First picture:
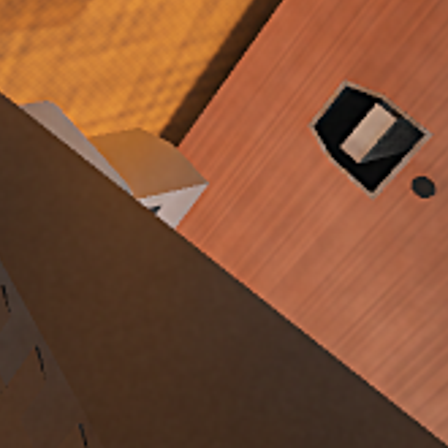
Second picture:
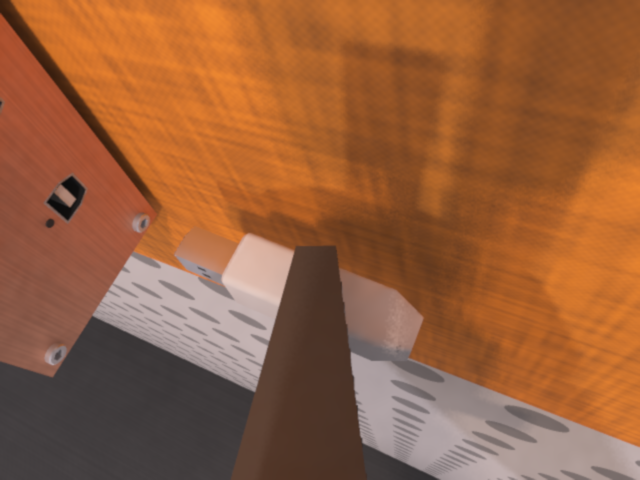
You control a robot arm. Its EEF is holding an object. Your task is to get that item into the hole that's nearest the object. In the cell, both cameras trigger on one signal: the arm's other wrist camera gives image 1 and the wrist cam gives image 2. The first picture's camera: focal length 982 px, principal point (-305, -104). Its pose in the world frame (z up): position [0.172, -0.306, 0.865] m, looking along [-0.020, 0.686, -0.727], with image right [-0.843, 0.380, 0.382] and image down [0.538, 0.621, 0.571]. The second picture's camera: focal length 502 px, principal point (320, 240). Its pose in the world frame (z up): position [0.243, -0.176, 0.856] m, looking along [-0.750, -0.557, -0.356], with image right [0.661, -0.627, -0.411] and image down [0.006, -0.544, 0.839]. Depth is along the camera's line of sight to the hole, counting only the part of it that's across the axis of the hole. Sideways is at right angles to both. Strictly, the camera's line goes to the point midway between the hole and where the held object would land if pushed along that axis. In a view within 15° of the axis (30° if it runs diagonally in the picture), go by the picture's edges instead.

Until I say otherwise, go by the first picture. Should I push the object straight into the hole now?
Yes. It's lined up and straight, so slide it straight in.
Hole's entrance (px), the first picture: (362, 134)
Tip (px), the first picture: (156, 180)
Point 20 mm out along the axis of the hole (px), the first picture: (235, 163)
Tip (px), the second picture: (188, 246)
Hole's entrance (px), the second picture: (68, 197)
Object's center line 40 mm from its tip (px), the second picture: (374, 323)
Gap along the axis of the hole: 30.6 mm
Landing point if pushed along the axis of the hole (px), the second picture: (68, 196)
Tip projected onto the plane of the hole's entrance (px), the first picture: (362, 133)
